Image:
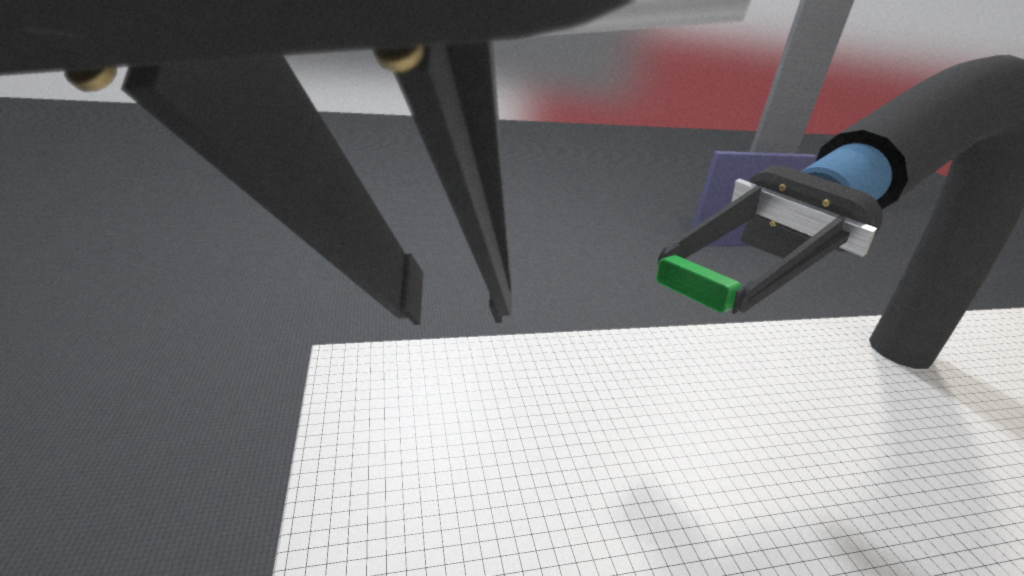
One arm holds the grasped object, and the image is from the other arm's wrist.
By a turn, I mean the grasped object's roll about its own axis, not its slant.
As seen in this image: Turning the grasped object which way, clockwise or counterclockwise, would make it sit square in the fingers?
clockwise
